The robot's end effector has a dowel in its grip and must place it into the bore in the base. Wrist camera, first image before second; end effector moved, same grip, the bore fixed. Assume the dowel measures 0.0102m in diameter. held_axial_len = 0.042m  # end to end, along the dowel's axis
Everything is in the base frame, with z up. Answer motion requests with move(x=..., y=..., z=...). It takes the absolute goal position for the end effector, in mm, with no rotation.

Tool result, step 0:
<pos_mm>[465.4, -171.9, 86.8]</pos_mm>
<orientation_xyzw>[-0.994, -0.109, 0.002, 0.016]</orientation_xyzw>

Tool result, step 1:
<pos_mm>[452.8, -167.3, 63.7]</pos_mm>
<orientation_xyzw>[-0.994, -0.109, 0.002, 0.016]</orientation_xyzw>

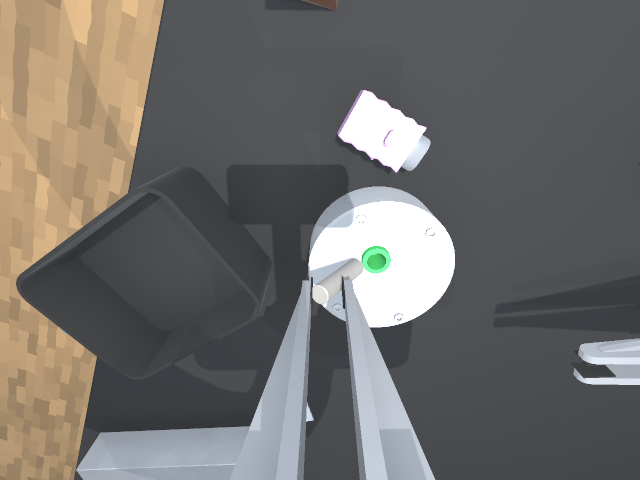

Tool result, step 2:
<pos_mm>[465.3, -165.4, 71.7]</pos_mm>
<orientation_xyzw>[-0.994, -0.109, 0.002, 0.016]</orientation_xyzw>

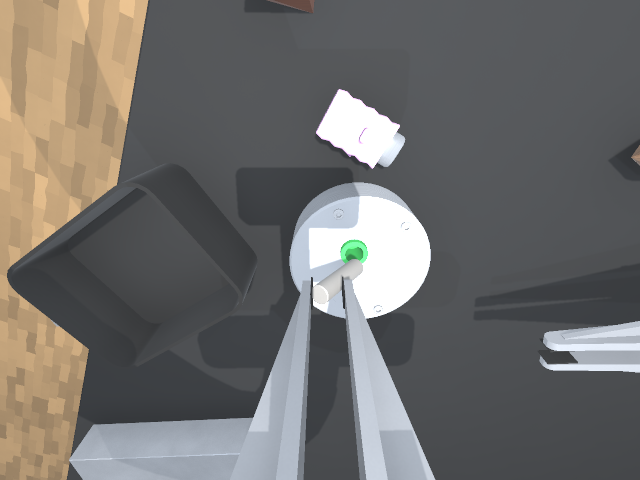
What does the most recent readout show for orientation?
[-0.994, -0.109, 0.002, 0.016]
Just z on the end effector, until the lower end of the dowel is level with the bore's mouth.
move(x=465.3, y=-165.4, z=61.0)
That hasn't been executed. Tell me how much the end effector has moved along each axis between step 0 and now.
[-0.1, 6.5, -15.1]
